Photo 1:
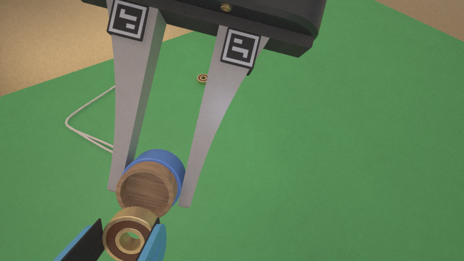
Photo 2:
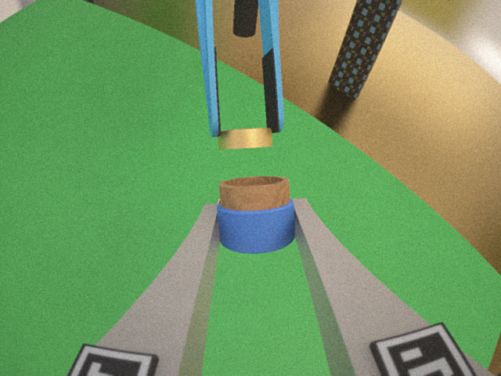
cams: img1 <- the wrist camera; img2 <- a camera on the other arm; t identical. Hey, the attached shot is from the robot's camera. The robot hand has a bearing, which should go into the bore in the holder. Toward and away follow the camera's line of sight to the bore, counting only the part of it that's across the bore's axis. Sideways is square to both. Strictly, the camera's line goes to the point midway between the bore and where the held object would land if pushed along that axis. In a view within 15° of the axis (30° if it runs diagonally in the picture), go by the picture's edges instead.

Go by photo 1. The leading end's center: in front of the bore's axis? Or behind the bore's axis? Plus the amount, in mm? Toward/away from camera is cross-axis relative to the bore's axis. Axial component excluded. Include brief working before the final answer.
Photo 1: leading end at (136, 230), bore at (144, 195)
Photo 2: leading end at (245, 147), bore at (253, 180)
Let g be the gap along the axis, d the offset away from photo 1's camera, and s the offset to the right in photo 1
s ≈ 5.6 mm
In photo 1 it looks 13.3 mm out along the axis: 0.55 g + 0.84 d - 0.03 s = 13.3
In photo 2 it looks 14.1 mm out along the axis: 0.99 g + 0.14 d + 0.05 s = 14.1
Solving: g = 12.9 mm, d = 7.6 mm
Final answer: 7.6 mm behind
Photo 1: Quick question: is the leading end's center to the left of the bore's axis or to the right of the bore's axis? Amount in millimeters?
5.6 mm right
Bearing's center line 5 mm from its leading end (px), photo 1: (132, 237)
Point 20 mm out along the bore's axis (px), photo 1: (126, 219)
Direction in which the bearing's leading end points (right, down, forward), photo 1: [0.01, -0.23, 0.97]
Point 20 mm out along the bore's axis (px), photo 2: (250, 129)
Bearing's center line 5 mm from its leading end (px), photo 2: (244, 135)
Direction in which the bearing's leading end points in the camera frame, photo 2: [0.06, 0.98, 0.18]
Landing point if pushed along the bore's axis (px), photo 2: (247, 178)
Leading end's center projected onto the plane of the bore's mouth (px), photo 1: (146, 213)
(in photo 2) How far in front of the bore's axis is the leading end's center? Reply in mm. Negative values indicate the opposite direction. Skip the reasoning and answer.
-9.2
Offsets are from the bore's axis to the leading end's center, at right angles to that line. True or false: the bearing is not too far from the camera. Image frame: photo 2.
False
